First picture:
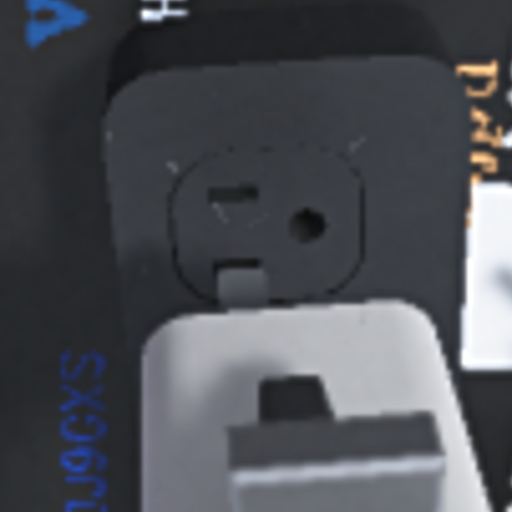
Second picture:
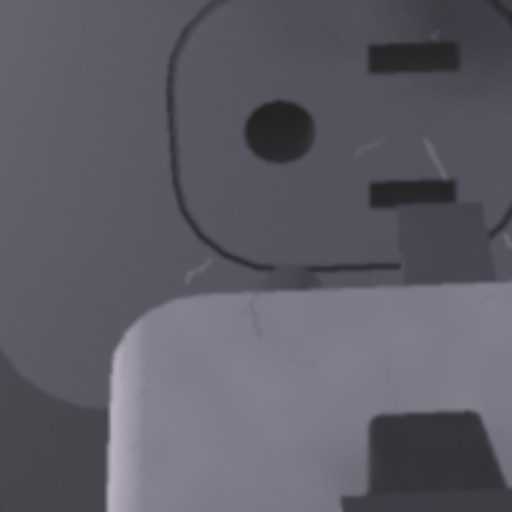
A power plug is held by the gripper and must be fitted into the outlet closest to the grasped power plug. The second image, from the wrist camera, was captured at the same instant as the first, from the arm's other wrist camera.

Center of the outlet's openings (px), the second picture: (351, 129)
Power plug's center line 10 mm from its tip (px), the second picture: (378, 362)
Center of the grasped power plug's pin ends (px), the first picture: (280, 308)
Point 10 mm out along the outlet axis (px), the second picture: (359, 193)
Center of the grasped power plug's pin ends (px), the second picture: (369, 284)
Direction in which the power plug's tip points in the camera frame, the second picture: [-0.07, -0.63, 0.77]
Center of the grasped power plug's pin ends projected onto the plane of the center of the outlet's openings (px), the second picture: (350, 131)
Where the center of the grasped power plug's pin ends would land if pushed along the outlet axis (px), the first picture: (268, 227)
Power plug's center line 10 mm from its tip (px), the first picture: (286, 349)
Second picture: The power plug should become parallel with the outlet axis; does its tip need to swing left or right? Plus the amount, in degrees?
0.1° left
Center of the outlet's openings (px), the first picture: (268, 228)
